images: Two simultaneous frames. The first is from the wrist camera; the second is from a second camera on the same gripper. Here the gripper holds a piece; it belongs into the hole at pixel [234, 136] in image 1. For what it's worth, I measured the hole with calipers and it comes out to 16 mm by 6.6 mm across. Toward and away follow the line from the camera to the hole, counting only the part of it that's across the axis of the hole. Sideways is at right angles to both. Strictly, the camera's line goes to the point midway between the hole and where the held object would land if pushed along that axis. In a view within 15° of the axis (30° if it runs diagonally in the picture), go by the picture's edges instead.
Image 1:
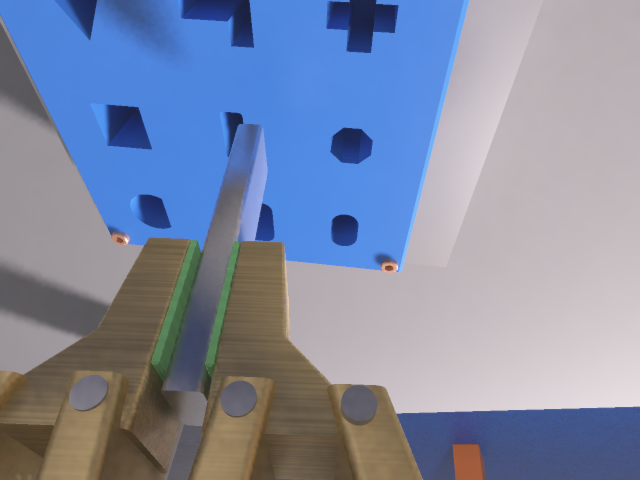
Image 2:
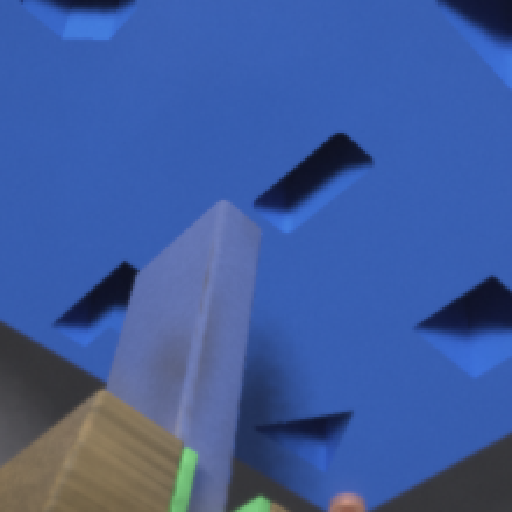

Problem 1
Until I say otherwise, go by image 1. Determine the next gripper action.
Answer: Swing the piece's rear end 5 degrees left, pivoting on its tip. Shift the piece 6.1 mm left and 11.0 mm away from the camera. Then guide it straight in.
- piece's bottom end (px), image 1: (253, 150)
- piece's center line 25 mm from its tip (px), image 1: (236, 222)
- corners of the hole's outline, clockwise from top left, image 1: (219, 111), (242, 113), (248, 159), (227, 158)
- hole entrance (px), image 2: (312, 184)
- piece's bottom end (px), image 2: (198, 256)
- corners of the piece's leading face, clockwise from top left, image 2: (132, 278), (223, 196), (266, 233), (174, 309)
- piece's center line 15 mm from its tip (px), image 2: (180, 344)
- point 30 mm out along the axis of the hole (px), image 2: (308, 361)
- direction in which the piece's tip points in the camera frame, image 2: [0.00, -0.72, 0.69]
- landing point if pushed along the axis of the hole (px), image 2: (209, 168)
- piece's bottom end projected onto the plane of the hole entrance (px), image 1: (266, 116)
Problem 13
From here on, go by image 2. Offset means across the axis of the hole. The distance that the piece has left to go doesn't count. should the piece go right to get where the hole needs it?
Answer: yes
